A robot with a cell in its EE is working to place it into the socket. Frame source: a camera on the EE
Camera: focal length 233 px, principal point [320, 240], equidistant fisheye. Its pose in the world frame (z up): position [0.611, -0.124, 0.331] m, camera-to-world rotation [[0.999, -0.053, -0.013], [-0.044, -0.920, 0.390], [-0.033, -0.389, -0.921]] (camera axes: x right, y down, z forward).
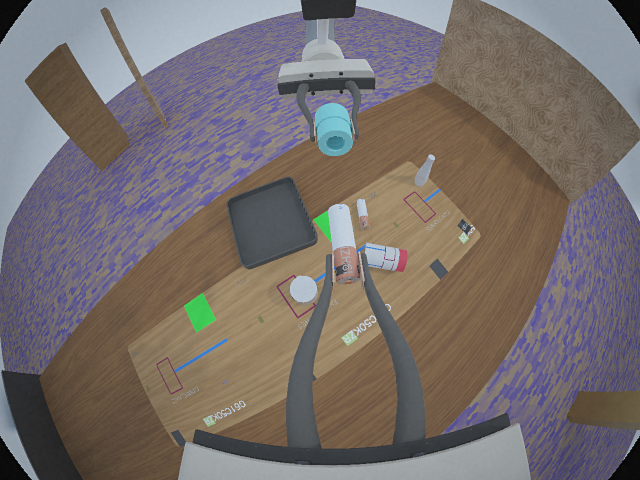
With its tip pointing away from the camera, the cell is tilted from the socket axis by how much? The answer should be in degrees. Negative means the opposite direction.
1

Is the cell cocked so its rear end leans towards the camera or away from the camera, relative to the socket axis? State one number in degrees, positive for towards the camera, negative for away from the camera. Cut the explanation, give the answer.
1

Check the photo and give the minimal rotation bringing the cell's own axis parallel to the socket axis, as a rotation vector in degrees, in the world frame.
[2, 0, -2]

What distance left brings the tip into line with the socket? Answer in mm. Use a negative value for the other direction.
-3.5

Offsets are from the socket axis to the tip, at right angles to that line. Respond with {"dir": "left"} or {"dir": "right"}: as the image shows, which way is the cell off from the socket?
{"dir": "left"}

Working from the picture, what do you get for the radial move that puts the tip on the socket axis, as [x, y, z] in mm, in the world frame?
[3.1, 0.3, 4.2]

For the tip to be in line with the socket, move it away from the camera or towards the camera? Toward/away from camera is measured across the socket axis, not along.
Towards

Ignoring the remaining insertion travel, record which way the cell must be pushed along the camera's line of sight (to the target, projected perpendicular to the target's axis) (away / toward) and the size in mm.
Toward, 3.9 mm

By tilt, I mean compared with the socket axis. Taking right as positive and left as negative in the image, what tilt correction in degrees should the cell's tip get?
2°

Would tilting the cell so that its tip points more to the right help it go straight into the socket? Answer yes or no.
yes

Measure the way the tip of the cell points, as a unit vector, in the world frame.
[-0.04, 1.00, -0.09]
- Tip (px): [338, 209]
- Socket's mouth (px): [335, 143]
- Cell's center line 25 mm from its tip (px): [343, 242]
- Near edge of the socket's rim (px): [334, 136]
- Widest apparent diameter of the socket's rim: 19 px
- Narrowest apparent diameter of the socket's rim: 14 px
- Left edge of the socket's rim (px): [326, 144]
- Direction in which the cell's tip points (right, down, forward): [-0.08, -0.88, 0.47]
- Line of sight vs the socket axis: 40°
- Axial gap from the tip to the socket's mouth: 63.3 mm
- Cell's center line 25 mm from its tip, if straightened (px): [341, 243]
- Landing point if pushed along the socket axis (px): [331, 147]
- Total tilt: 3°
